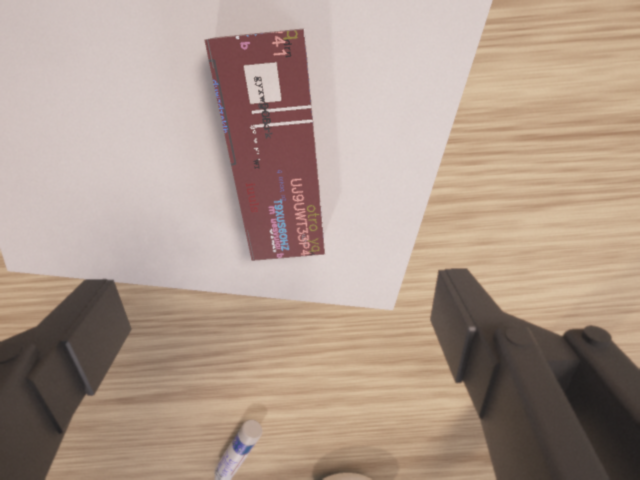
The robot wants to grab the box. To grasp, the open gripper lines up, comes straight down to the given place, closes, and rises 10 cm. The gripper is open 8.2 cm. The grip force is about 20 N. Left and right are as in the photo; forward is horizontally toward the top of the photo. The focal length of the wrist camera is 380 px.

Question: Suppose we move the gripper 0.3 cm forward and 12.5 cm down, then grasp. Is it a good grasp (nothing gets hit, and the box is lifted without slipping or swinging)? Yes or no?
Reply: Yes

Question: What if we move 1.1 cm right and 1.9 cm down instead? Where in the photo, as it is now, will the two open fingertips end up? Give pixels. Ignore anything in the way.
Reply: [185, 262] and [449, 254]

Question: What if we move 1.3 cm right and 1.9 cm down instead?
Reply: [193, 263] and [457, 255]

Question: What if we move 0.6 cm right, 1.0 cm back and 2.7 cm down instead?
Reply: [184, 276] and [425, 268]

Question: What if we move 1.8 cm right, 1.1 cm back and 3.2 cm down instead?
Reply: [220, 268] and [451, 261]
